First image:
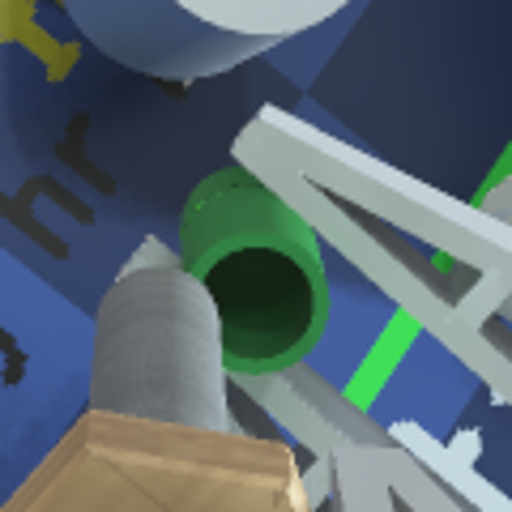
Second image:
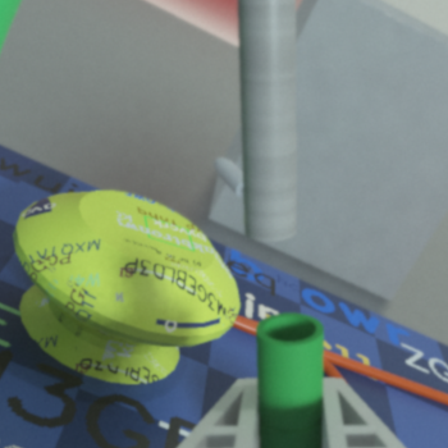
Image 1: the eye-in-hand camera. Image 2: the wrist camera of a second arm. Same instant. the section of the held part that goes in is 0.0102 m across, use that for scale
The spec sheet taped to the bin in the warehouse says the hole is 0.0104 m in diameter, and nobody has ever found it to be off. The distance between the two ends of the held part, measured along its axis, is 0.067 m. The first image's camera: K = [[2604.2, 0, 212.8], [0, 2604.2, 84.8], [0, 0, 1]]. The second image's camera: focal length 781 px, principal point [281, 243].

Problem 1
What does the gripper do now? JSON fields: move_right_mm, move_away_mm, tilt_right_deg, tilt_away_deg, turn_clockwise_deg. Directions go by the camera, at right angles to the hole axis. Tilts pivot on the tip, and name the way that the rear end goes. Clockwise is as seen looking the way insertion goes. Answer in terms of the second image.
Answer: {"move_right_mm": 3.6, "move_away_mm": -8.5, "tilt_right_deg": 0, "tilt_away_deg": 0, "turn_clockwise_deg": 0}
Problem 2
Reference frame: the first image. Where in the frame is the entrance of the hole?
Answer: [256, 303]
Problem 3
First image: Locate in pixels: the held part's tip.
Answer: [157, 325]
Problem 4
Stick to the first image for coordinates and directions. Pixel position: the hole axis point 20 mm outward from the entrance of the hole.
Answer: [264, 366]
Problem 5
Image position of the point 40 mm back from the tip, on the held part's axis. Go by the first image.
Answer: [156, 484]
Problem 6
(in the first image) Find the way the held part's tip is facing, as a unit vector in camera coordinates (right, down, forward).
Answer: [-0.02, -0.18, 0.98]
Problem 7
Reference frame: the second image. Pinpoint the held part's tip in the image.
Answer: [270, 231]
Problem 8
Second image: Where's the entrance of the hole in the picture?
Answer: [289, 328]
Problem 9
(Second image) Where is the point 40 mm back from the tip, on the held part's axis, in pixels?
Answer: [266, 21]
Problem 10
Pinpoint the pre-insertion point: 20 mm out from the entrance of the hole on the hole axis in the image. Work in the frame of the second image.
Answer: [289, 233]
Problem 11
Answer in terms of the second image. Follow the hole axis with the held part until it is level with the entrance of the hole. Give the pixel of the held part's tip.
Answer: [271, 308]
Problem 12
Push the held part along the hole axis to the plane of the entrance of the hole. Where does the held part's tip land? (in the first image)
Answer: [157, 274]
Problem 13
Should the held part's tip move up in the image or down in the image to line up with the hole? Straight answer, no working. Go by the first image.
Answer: down
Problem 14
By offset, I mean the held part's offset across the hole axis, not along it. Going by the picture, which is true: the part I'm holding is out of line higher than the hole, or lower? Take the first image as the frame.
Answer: higher
